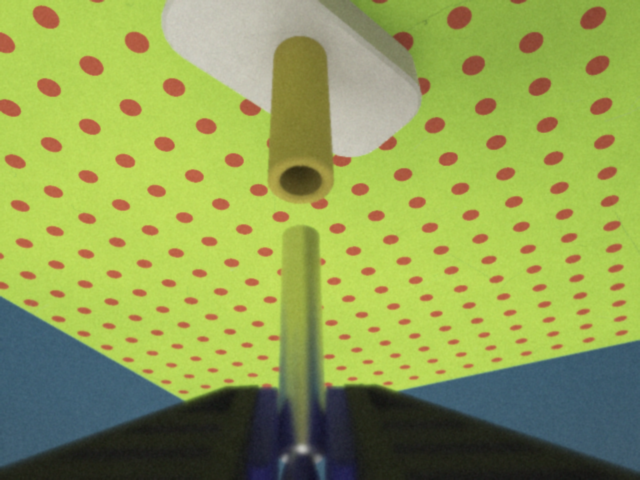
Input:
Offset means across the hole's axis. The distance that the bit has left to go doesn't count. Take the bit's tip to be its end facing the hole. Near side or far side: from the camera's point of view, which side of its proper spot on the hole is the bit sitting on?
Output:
Far side
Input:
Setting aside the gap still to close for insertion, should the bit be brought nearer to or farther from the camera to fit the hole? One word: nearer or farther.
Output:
nearer
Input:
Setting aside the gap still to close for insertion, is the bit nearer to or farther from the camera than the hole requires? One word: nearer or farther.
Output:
farther
